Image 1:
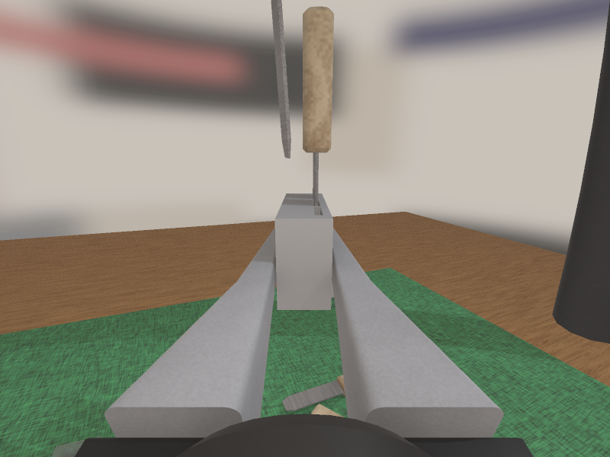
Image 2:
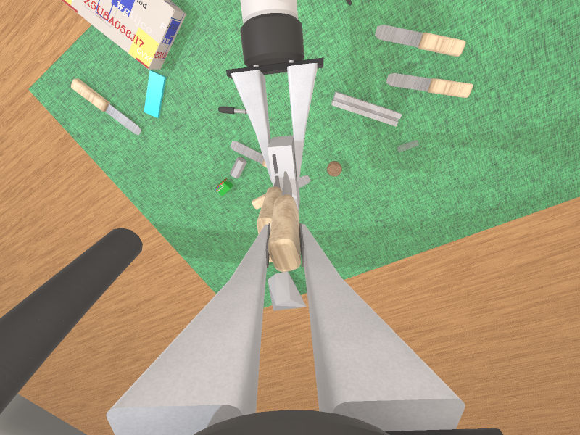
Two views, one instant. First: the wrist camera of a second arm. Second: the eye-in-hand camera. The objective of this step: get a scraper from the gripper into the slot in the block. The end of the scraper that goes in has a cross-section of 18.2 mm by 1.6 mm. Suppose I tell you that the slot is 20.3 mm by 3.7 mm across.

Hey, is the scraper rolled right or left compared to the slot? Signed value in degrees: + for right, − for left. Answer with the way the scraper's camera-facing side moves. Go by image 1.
12

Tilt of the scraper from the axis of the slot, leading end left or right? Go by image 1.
right

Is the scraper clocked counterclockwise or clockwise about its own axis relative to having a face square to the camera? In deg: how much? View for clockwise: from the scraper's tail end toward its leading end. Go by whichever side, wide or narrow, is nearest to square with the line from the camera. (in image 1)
9 degrees counterclockwise

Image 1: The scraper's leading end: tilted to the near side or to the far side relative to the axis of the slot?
far side

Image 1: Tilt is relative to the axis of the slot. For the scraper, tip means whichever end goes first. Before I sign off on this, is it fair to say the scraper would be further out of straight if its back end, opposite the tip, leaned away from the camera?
No

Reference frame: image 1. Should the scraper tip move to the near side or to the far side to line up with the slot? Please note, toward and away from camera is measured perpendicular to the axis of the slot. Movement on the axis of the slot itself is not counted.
near side

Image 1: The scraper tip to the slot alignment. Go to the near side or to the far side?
near side

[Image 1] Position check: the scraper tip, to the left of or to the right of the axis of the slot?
left

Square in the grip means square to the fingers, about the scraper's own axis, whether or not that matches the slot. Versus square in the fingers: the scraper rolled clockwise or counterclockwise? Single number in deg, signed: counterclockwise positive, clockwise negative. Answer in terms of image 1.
18
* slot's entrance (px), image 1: [317, 210]
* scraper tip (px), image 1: [287, 157]
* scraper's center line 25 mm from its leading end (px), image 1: [283, 100]
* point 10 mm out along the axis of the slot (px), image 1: [318, 189]
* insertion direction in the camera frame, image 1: [0.00, 0.97, 0.25]
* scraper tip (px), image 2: [288, 177]
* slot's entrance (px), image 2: [275, 164]
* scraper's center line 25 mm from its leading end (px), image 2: [287, 187]
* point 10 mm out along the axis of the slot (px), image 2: [274, 167]
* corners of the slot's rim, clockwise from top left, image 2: [272, 154], [275, 154], [278, 173], [274, 173]
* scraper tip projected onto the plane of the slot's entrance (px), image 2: [289, 168]
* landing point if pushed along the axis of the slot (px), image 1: [288, 208]

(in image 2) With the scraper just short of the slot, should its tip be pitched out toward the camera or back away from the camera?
Out toward the camera

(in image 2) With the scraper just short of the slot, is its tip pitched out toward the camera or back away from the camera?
Back away from the camera

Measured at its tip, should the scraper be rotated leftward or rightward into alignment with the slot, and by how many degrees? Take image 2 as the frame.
Rightward, 2°

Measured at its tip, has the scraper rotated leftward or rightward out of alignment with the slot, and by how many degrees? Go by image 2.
Leftward, 2°
